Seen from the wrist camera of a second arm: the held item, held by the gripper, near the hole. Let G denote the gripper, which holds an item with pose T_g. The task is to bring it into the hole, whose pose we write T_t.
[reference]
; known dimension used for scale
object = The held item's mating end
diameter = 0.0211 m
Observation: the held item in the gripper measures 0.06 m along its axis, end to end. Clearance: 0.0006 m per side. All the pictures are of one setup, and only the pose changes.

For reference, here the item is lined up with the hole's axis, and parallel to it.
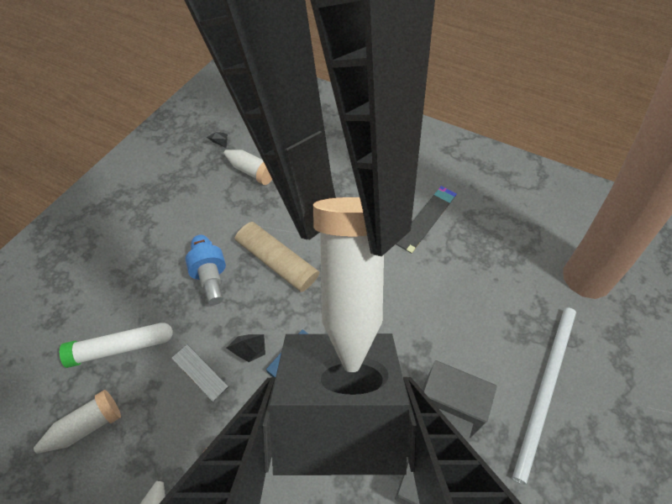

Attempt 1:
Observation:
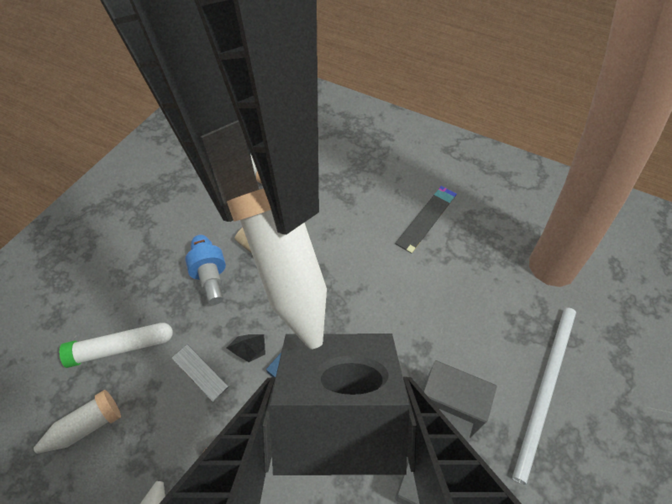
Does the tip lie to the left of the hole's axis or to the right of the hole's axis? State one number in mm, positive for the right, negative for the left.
-13.0
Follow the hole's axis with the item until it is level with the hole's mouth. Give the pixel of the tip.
(316, 365)

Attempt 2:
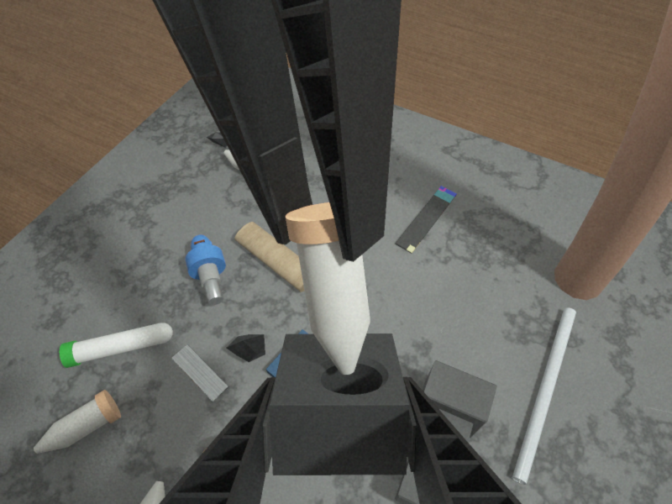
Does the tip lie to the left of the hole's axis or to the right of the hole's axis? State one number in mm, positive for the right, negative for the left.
-1.7
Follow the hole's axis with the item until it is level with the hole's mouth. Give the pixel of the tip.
(347, 371)

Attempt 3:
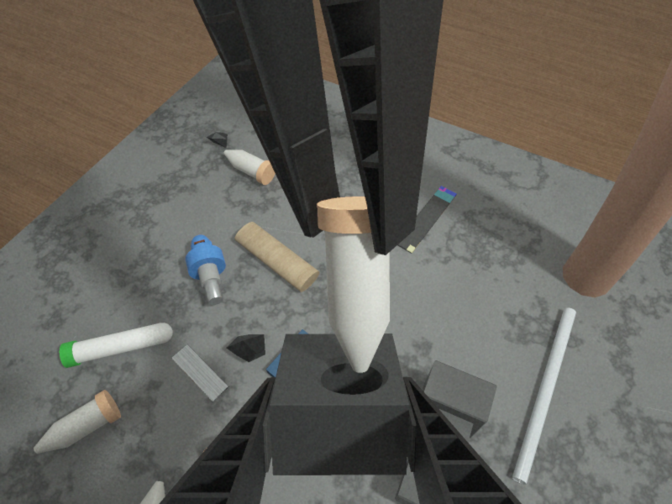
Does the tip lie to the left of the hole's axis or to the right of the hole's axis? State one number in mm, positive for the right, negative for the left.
3.1
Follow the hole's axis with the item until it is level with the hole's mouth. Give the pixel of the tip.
(360, 375)

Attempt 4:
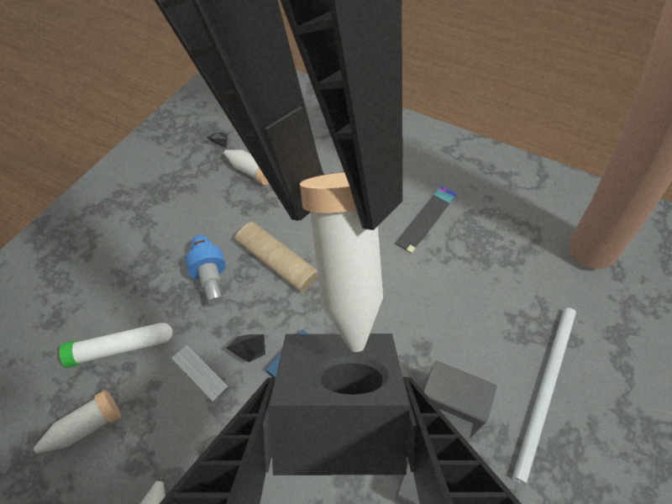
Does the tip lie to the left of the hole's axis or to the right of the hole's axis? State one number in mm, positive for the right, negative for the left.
1.7
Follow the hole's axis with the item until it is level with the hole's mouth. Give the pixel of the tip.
(356, 375)

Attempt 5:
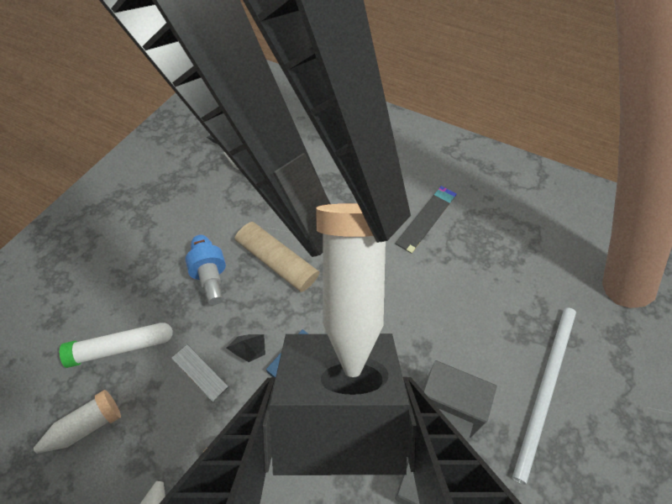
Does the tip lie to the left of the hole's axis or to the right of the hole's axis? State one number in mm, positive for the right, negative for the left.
0.3
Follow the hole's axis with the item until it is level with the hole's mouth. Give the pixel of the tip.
(352, 374)

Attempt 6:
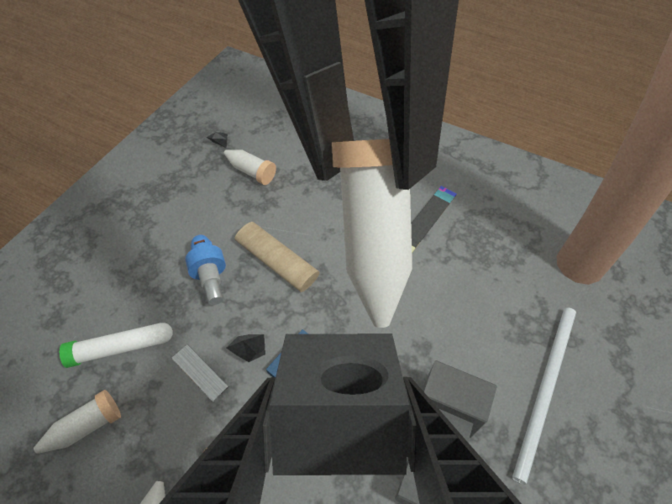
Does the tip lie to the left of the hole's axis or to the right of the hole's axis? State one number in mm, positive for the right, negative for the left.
10.0
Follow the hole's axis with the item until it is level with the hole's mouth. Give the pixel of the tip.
(380, 385)
